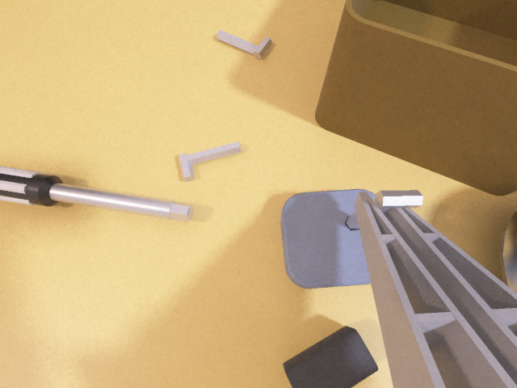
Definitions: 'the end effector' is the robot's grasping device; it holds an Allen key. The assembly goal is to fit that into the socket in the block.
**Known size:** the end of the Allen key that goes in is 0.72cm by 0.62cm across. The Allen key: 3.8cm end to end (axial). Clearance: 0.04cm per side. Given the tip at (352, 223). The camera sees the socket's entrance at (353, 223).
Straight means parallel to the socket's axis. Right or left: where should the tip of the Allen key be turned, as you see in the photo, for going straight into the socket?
right

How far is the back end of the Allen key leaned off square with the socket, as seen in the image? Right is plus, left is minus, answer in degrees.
5°

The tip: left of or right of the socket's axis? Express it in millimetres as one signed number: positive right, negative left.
-1

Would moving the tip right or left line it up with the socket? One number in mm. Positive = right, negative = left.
1
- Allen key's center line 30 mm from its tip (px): (381, 203)
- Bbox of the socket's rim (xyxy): [345, 216, 361, 230]
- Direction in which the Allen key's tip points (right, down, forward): [-0.09, 0.35, 0.93]
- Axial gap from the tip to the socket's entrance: 0 mm
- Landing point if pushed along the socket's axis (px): (352, 223)
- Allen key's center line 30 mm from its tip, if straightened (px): (374, 203)
